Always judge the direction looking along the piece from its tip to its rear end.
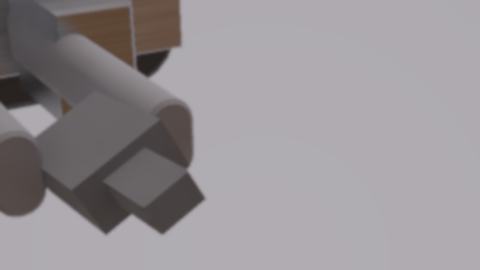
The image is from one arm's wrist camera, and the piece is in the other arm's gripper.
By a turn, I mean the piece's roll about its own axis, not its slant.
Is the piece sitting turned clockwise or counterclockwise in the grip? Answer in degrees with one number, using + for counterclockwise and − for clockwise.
27
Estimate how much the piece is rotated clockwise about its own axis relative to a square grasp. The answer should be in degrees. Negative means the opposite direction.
-27
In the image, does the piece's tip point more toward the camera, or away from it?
toward
